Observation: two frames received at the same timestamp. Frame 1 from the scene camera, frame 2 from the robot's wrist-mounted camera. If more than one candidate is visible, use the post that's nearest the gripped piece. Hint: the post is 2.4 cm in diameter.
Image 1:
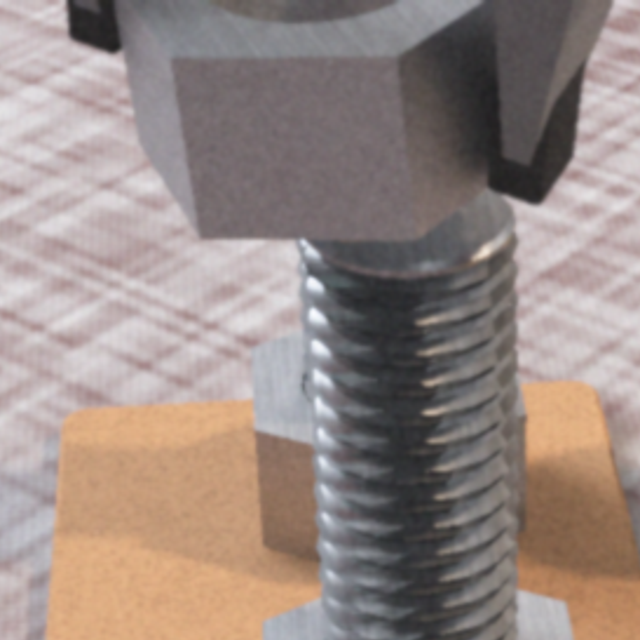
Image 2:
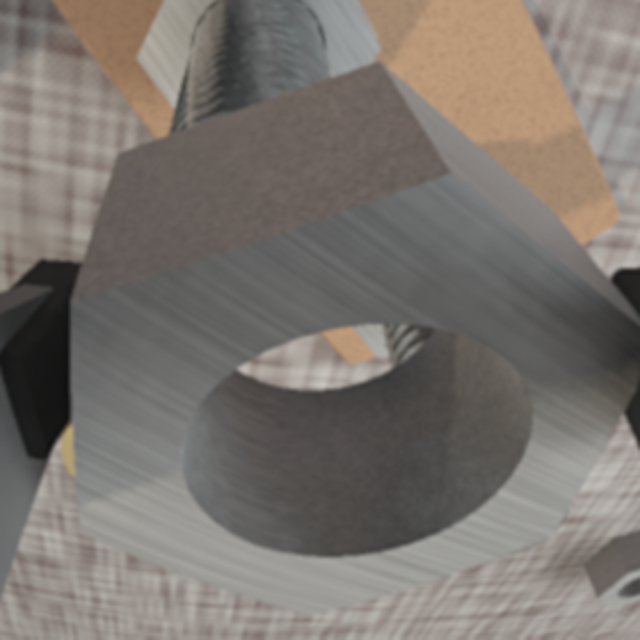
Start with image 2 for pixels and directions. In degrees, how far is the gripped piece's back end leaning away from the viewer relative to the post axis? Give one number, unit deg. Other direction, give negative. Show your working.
Leading end at [323, 292]
20 mm back along its center line: [361, 456]
If it were straight, that would be at [349, 469]
The difference has a component of 10.9 px toward the viewer
At about 8.35 px/mm, that's 10.9 / 8.35 = 1.3 mm
Its back end leans asin(1.3 / 20) = 4° that way, so its leading end points away from the viewer
So: -4

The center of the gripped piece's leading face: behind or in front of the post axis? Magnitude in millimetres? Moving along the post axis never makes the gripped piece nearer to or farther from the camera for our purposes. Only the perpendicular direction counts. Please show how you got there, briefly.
Image 2: leading end at [323, 292], post at [254, 266]
Image 1: leading end at [341, 147], post at [409, 214]
Let g be the gap along the axis, d the offset away from image 2's camera, and s the offset to the right in image 2
s ≈ 6.5 mm
In image 2 it looks 2.3 mm out along the axis: 0.61 g + 0.79 d - 0.06 s = 2.3
In image 1 it looks 7.2 mm out along the axis: 0.88 g + 0.42 d + 0.22 s = 7.2
Solving: g = 7.8 mm, d = -2.6 mm
So: in front, 2.6 mm

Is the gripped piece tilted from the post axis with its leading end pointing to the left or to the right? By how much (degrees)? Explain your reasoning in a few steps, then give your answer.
Leading end at [323, 292]
20 mm back along its center line: [361, 456]
If it were straight, that would be at [349, 469]
The difference has a component of 12.3 px to the right
At about 14.55 px/mm, that's 12.3 / 14.55 = 0.8 mm
Its back end leans asin(0.8 / 20) = 2° that way, so its leading end points to the left
So: left, 2°
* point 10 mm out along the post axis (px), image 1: [406, 129]
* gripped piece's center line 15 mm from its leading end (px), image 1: [325, 17]
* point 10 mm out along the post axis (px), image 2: [254, 333]
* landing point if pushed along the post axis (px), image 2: [317, 242]
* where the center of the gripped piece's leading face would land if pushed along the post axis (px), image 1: [344, 212]

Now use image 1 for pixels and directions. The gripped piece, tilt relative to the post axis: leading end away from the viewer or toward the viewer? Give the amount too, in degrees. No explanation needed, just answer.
away, 2°

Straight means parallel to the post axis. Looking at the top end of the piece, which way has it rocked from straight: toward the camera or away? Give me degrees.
Toward the camera, 2°
